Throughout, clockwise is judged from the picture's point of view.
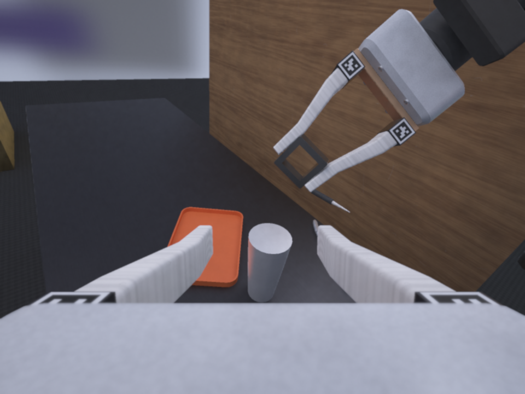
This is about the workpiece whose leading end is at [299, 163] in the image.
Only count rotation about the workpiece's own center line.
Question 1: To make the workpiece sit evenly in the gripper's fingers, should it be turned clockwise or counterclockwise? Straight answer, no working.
clockwise
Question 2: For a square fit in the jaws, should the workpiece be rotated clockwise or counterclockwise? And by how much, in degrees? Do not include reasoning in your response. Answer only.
clockwise, 5°
